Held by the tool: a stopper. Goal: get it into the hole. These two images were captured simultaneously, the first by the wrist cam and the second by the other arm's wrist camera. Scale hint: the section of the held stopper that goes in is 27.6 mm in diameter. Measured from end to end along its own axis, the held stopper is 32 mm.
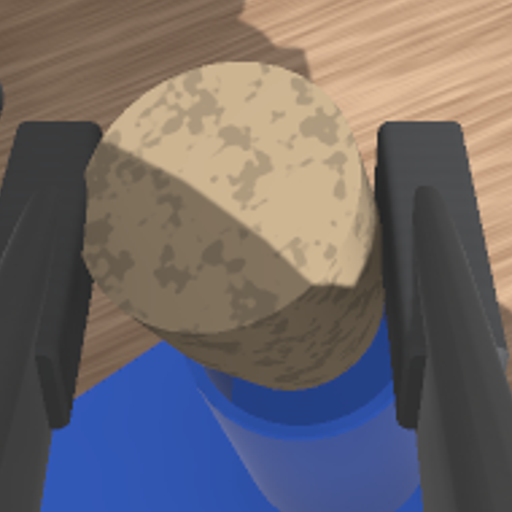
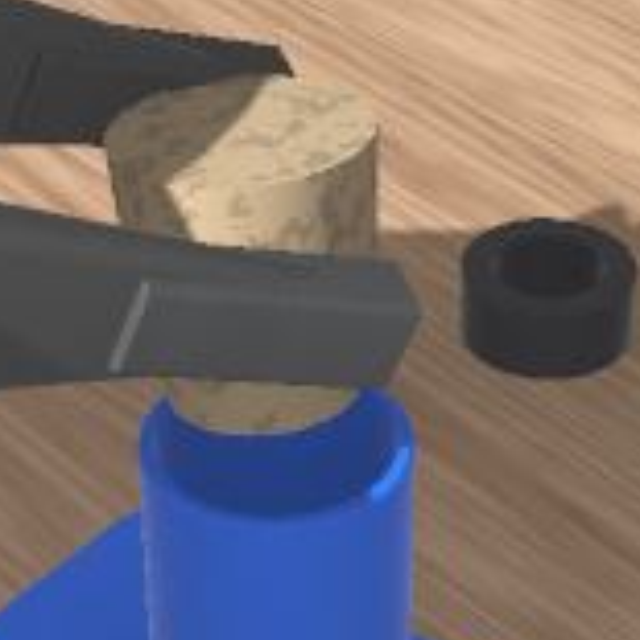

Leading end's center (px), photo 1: [295, 299]
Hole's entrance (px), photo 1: [301, 313]
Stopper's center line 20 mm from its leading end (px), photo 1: [248, 235]
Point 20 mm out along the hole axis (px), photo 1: [282, 249]
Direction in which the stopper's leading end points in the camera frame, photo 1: [0.26, 0.51, 0.82]
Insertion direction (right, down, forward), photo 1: [0.13, 0.54, 0.83]
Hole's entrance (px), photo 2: [276, 438]
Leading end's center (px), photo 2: [264, 386]
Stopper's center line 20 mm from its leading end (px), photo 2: [249, 228]
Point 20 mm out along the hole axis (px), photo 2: [273, 296]
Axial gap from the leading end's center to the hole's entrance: 7.9 mm
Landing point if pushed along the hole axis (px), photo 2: [266, 440]
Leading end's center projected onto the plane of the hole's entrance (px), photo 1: [302, 322]
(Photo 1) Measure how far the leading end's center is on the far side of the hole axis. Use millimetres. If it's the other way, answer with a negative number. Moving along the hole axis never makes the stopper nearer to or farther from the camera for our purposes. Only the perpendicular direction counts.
-1.2
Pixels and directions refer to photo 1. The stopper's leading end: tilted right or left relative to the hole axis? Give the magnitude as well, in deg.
8° right
